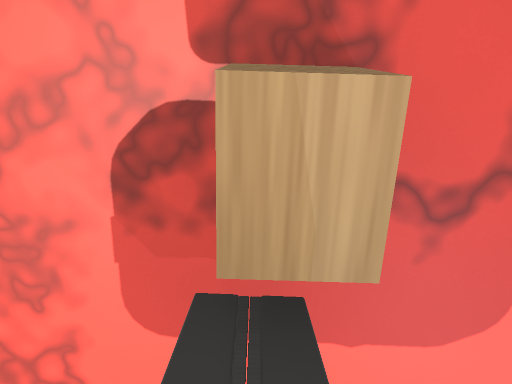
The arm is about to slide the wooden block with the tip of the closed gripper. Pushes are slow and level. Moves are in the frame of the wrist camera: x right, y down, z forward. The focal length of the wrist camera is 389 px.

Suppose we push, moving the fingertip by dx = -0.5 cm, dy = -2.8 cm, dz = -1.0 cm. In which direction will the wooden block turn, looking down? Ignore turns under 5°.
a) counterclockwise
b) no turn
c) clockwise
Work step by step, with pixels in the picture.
The push goes from (248, 334) to (222, 212).
In the picture, it goes mostly up.
The center of mass is at (295, 158). Projected to the push's height, it's at (297, 165).
The push's line passes left of the center of mass.
Pushing up, left of the center of mass, turns it clockwise.
Answer: c
